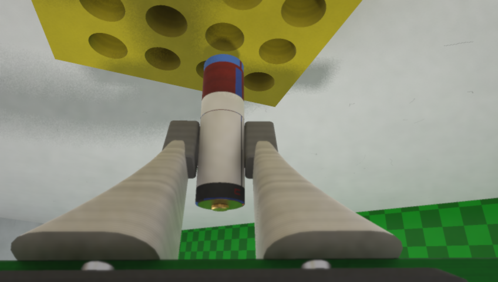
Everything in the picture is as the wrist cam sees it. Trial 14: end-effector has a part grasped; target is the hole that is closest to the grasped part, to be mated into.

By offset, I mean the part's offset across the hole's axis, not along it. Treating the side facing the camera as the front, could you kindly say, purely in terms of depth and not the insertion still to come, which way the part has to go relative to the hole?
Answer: Toward the front

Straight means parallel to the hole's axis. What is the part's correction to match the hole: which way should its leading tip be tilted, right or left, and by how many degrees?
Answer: Right, 3 degrees

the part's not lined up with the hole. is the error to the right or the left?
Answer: to the right

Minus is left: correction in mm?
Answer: -0.8 mm

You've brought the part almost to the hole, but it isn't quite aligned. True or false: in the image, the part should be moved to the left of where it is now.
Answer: True
